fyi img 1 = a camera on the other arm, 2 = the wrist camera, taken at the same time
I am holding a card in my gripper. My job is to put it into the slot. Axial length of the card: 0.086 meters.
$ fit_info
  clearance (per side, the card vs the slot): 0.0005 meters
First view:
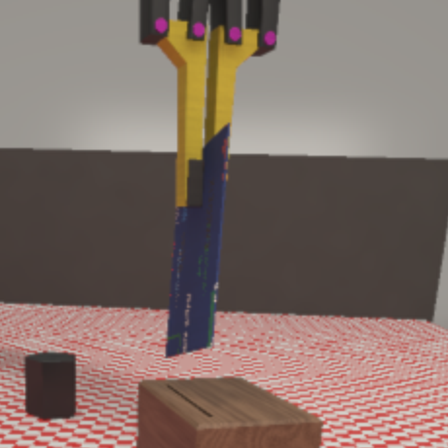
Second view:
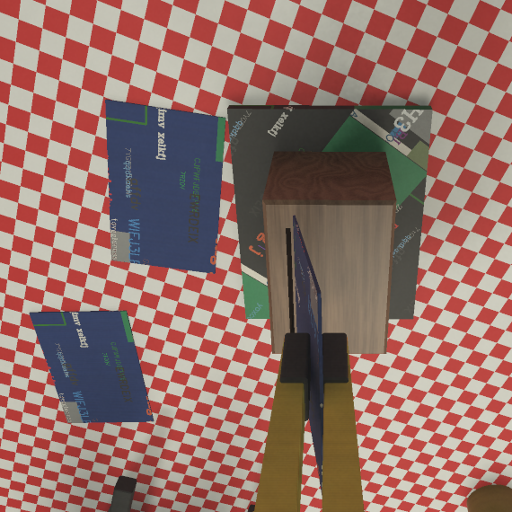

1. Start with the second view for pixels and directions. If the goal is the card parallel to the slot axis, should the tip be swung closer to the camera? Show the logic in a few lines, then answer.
If it were straight, the card would be seen about 34° from end-on
It's seen about 19° from end-on
Its tail end leans 34 - 19 = 15° closer to the camera, so its tip points farther from the camera
=> yes
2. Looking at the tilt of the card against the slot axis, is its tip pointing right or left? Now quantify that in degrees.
left, 6°
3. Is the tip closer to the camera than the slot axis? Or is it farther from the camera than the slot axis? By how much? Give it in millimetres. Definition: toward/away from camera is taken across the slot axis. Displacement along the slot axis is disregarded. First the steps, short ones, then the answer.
The second view: tip at (296, 284), slot at (290, 286)
The first view: tip at (186, 353), slot at (186, 399)
Let g be the gap along the axis, d the offset away from the second view's camera, and s the offset to the right in the second view
s ≈ 2.2 mm
In the second view it looks -1.0 mm out along the axis: 0.57 g + 0.82 d - 0.01 s = -1.0
In the first view it looks 19.5 mm out along the axis: 0.97 g - 0.23 d + 0.06 s = 19.5
Solving: g = 16.9 mm, d = -12.9 mm
=> closer, 12.9 mm
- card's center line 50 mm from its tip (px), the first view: (196, 234)
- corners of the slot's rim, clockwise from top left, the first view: (164, 384), (168, 384), (213, 416), (208, 416)
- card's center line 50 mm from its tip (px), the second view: (308, 338)
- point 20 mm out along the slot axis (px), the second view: (287, 316)
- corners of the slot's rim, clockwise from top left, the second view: (285, 229), (290, 229), (294, 337), (290, 337)
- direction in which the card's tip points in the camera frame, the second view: [-0.13, -0.25, 0.96]
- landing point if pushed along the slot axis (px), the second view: (298, 261)
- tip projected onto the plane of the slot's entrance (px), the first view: (185, 391)
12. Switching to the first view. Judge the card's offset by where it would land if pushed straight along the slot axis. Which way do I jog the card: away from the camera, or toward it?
toward
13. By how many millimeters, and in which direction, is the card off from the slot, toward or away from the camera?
13.0 mm away from the camera
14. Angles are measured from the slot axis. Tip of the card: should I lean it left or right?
Right.
